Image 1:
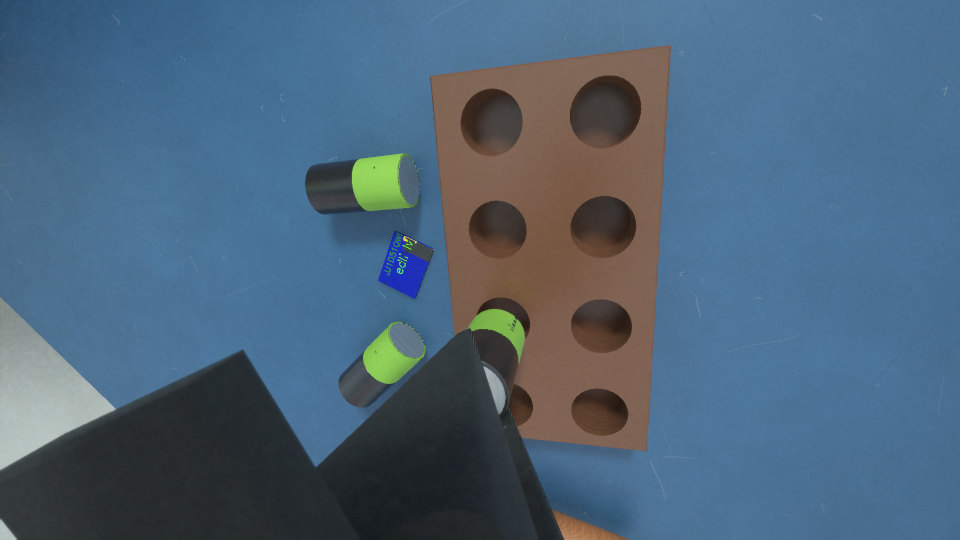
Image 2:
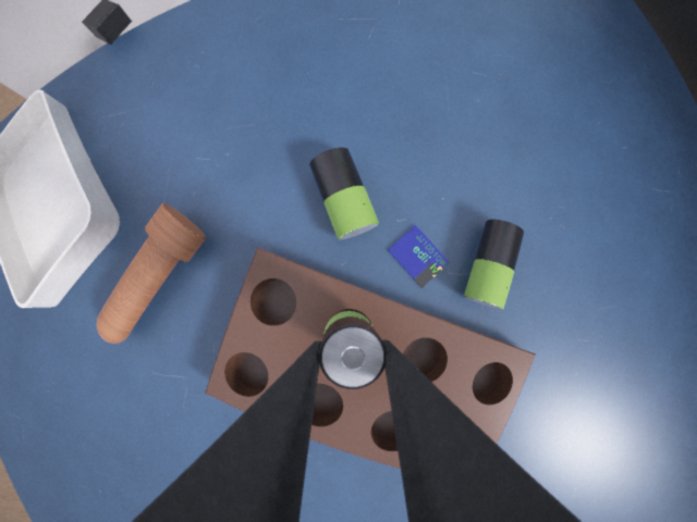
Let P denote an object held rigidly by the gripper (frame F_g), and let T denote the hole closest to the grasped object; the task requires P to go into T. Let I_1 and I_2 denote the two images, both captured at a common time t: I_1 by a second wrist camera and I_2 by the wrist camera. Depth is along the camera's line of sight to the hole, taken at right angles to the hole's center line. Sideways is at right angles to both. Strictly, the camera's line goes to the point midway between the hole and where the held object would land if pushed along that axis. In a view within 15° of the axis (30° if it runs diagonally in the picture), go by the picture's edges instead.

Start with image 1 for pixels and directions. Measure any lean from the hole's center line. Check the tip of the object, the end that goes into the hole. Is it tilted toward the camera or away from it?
Away from it
